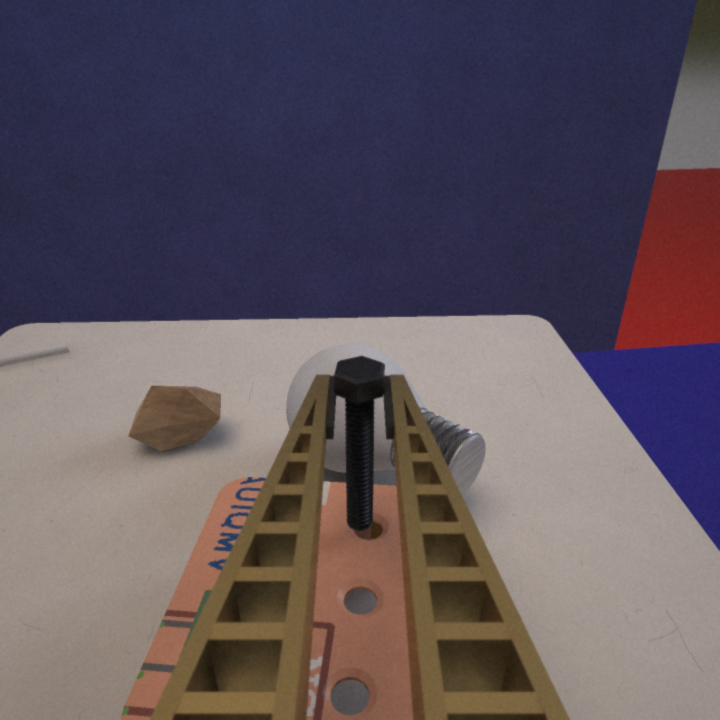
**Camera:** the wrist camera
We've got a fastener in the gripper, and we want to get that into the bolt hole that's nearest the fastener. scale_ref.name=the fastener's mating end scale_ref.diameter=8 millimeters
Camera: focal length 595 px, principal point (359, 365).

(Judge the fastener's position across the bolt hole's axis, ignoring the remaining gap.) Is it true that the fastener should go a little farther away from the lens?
Yes

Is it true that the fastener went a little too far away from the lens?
No

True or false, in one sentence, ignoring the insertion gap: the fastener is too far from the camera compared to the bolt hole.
False, it is not too far from the camera.

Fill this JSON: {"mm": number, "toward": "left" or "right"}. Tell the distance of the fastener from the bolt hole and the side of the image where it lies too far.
{"mm": 3, "toward": "left"}
